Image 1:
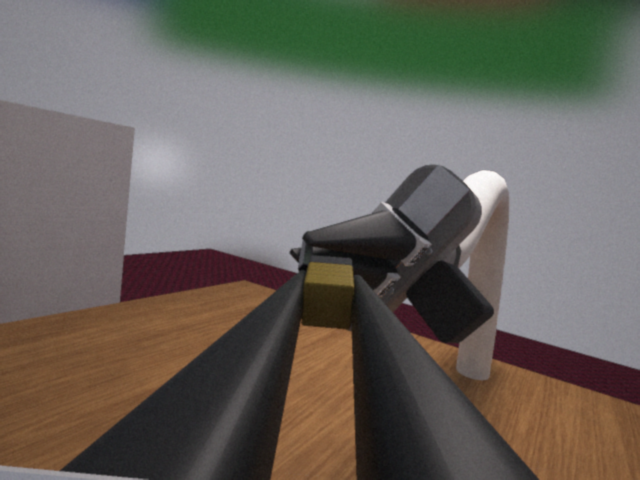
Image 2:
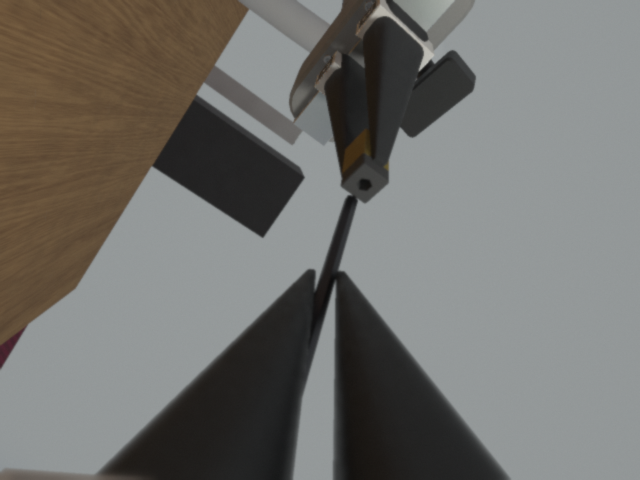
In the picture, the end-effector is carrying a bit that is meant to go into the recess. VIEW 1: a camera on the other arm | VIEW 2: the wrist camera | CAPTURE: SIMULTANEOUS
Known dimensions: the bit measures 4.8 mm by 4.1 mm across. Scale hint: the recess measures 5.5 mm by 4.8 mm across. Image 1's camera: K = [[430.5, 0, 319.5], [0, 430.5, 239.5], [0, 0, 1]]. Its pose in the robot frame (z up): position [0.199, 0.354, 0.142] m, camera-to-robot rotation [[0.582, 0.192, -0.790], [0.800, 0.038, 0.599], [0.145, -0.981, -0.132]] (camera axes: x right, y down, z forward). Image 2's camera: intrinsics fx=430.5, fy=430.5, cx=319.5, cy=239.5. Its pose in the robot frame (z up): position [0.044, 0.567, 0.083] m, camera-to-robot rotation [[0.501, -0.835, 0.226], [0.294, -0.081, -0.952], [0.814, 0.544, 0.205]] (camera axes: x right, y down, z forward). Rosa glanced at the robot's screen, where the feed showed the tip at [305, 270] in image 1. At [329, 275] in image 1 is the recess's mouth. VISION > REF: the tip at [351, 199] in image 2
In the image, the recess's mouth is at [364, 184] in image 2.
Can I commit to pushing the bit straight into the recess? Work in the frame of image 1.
Not yet. Swing the bit's tail end 3° to the right and 6° toward the viewer, pivoting on its tip. Roll it 11° clockwise, as seen from its tail end. Move the bit 7.5 mm to the right. Then guide it straight in.
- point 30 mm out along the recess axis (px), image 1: [331, 248]
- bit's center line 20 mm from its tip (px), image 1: [306, 257]
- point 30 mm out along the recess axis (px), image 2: [360, 245]
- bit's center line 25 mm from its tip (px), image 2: [337, 247]
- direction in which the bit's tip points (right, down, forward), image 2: [0.23, -0.65, 0.73]
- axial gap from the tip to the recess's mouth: 0.3 mm
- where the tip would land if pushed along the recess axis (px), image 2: [351, 199]
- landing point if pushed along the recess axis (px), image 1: [305, 271]
